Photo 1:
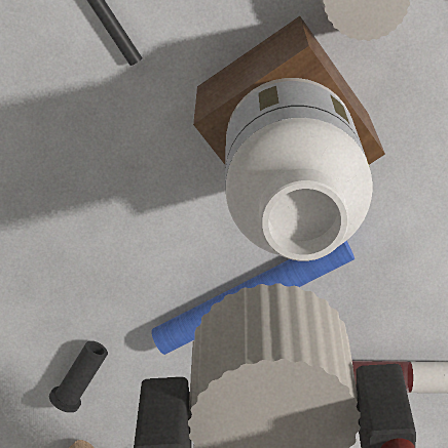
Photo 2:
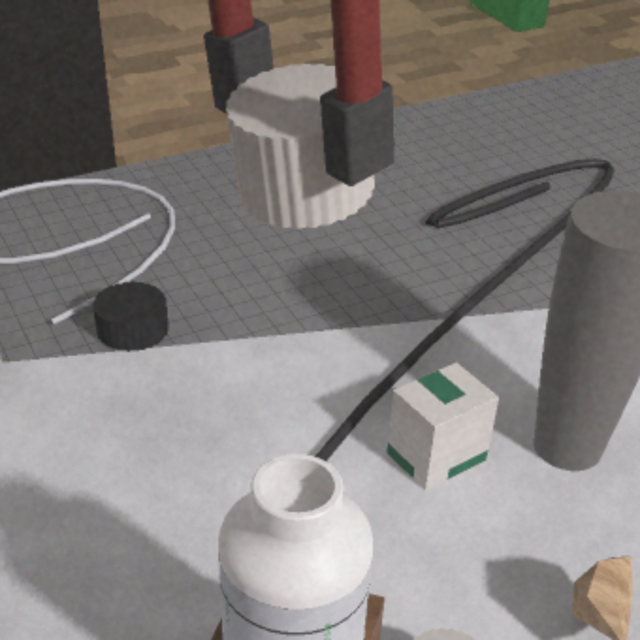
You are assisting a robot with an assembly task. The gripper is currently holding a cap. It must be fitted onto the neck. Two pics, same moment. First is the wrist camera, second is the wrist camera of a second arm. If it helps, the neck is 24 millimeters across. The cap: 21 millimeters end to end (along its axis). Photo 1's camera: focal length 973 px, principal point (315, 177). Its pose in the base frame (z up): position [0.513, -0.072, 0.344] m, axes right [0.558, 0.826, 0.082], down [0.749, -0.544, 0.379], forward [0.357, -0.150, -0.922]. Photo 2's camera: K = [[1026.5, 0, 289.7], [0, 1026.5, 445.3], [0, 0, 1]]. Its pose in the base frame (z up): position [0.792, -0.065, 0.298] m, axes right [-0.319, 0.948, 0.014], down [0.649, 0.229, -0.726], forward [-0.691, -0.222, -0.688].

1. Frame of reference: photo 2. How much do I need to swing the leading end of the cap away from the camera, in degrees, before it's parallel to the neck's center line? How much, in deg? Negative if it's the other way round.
-4
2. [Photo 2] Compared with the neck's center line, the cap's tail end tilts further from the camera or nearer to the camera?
nearer
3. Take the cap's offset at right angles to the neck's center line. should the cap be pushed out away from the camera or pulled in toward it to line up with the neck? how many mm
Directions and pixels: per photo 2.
pulled in toward the camera, 15.7 mm
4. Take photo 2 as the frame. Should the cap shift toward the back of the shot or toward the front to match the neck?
Toward the front
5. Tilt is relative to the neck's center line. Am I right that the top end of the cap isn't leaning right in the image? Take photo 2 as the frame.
Yes
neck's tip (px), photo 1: (305, 222)
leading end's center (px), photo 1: (270, 346)
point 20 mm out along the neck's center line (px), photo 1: (310, 255)
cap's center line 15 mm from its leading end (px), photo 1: (273, 401)
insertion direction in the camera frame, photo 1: [-0.08, -0.38, 0.92]
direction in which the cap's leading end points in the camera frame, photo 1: [-0.07, -0.50, 0.87]
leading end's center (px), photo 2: (306, 188)
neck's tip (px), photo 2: (297, 484)
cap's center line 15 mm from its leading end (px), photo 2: (300, 126)
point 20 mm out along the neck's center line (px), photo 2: (298, 428)
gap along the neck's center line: 77.0 mm
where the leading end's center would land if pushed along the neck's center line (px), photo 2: (299, 443)
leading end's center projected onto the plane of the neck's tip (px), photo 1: (259, 189)
